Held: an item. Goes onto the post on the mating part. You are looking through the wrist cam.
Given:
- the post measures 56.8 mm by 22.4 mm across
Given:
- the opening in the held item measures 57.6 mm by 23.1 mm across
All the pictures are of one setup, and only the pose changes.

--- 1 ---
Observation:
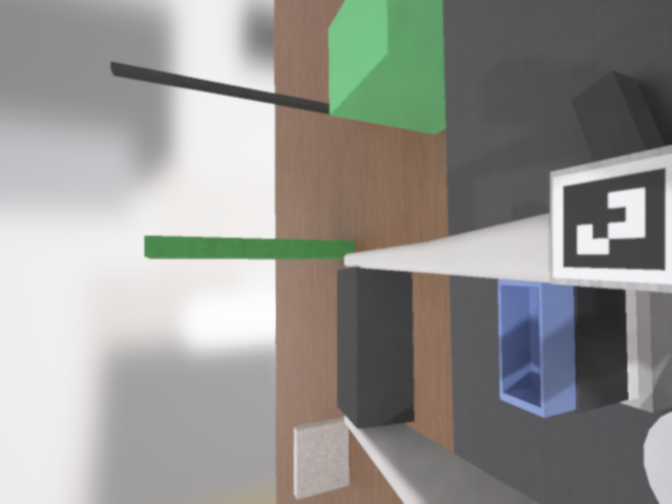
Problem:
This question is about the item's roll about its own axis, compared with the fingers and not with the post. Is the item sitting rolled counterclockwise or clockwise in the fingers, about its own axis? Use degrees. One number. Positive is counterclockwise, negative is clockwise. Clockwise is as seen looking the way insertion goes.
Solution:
+5
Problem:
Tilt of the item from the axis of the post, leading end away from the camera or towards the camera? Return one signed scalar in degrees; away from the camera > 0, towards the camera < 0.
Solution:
-6
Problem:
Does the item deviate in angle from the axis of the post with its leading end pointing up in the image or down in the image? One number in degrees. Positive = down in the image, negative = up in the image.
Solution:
+3
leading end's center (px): (398, 338)
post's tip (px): (519, 342)
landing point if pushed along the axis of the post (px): (481, 330)
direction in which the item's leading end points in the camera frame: [0.96, 0.03, 0.30]

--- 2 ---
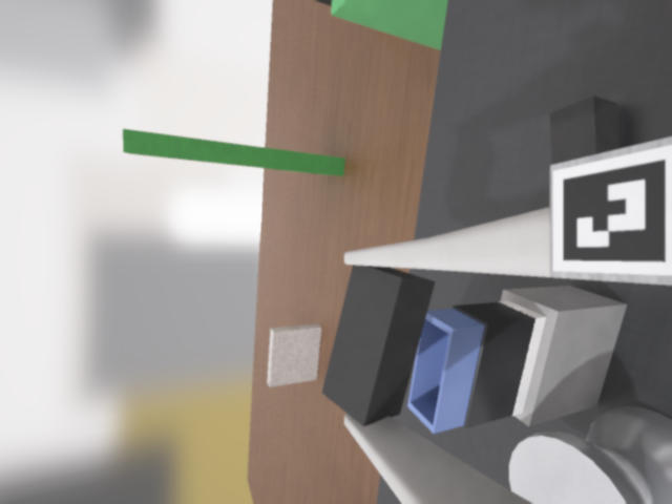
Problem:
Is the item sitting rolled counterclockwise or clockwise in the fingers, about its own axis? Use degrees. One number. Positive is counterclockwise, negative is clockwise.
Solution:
-13
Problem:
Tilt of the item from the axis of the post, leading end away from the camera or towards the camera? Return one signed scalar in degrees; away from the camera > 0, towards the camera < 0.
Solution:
+20
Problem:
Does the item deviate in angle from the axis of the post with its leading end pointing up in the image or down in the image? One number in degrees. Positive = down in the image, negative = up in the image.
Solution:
0
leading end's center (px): (394, 337)
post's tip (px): (428, 371)
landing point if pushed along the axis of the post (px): (436, 332)
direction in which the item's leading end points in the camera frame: [0.71, 0.11, 0.69]

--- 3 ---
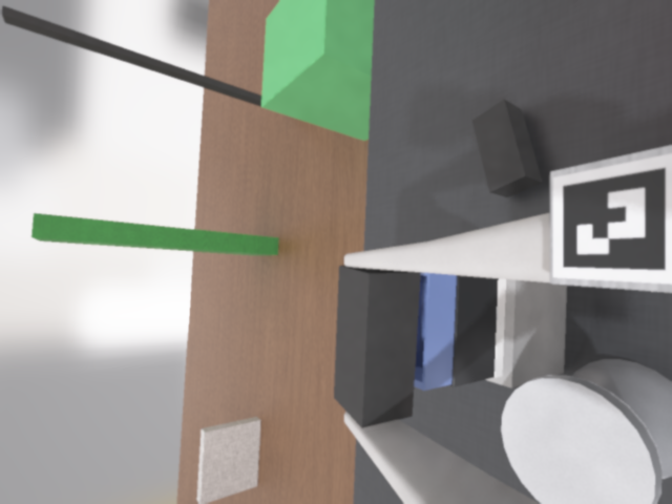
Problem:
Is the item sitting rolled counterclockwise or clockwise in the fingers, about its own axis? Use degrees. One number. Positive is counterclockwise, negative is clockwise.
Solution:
-5
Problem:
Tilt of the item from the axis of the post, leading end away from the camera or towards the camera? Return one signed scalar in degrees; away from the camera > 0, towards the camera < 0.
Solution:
-11
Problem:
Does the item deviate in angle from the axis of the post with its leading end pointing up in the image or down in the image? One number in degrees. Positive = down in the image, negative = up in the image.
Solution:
-1
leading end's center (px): (398, 336)
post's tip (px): (409, 325)
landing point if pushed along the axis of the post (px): (421, 333)
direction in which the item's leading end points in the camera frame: [0.90, 0.00, 0.44]

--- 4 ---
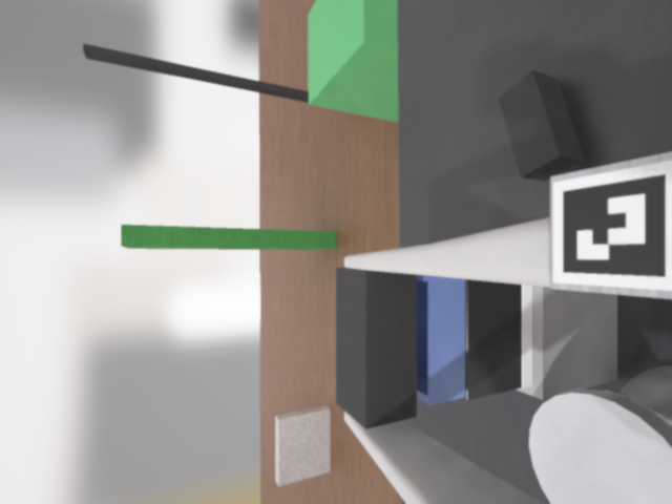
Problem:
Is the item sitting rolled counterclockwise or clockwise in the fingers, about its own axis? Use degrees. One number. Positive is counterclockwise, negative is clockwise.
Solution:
0
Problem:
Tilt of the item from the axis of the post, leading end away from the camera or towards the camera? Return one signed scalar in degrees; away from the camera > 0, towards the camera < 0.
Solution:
0
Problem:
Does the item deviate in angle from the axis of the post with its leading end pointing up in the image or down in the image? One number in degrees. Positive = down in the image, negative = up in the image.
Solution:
0
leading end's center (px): (398, 336)
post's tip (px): (414, 334)
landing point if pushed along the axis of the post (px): (414, 334)
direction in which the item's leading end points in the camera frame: [0.90, 0.00, 0.44]

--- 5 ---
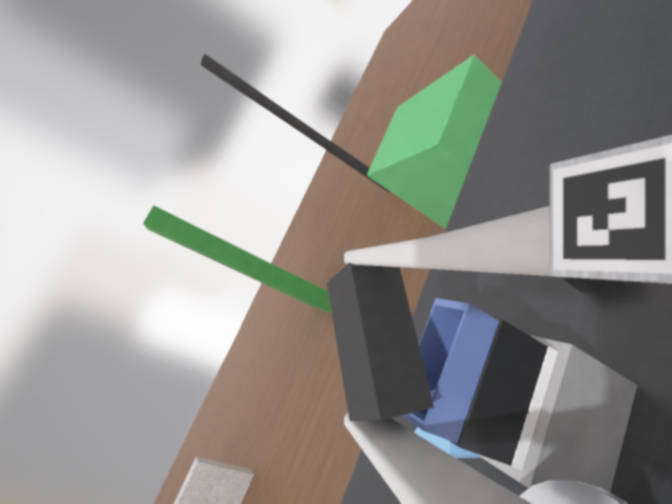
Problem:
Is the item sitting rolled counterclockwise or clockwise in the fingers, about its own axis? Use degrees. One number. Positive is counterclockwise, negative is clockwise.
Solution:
+23
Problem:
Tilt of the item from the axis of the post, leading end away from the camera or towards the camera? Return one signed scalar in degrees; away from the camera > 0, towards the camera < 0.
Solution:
+2
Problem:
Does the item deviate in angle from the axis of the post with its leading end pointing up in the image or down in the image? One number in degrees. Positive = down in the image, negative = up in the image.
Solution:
-26
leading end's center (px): (398, 335)
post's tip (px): (430, 358)
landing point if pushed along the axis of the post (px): (425, 349)
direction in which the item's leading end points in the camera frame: [0.90, 0.00, 0.44]

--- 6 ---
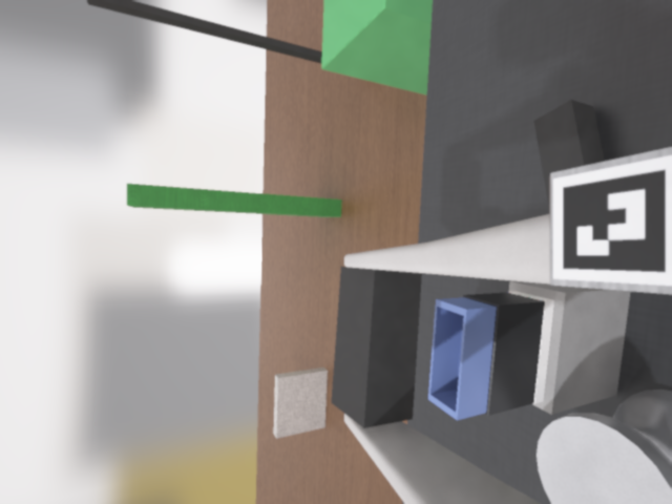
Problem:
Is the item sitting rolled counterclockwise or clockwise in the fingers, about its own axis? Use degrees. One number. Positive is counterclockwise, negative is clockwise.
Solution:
0
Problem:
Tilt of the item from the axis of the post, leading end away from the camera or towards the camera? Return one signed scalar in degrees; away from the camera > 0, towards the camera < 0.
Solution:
+5
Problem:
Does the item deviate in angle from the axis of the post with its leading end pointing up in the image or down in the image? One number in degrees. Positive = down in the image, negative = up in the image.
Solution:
+3
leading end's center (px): (397, 338)
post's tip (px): (446, 357)
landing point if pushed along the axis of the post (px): (459, 330)
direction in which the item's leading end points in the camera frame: [0.87, 0.08, 0.49]

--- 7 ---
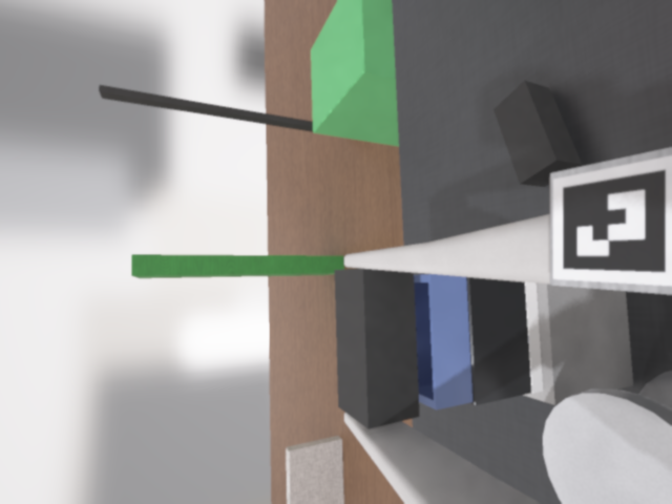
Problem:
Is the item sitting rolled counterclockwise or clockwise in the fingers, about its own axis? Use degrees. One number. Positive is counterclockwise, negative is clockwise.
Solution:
+4
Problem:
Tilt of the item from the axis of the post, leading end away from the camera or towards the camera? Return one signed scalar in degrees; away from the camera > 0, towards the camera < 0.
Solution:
+1
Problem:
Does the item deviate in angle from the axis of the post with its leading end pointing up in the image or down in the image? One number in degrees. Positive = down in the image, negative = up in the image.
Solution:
-1
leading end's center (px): (398, 336)
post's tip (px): (417, 337)
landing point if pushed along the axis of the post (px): (413, 334)
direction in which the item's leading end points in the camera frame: [0.90, 0.00, 0.44]

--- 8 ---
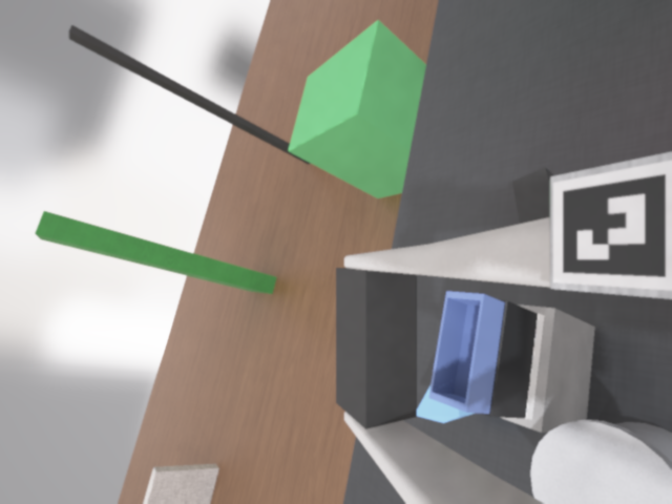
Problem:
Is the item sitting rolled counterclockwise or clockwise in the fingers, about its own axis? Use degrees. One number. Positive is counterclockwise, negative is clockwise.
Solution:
0
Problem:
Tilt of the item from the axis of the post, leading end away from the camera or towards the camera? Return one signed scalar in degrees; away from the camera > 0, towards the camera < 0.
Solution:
-12
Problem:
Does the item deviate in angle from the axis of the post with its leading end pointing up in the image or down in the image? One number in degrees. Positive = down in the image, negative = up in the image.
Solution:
-16
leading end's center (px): (398, 336)
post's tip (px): (455, 347)
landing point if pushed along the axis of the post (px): (451, 348)
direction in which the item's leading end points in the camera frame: [0.90, 0.00, 0.44]
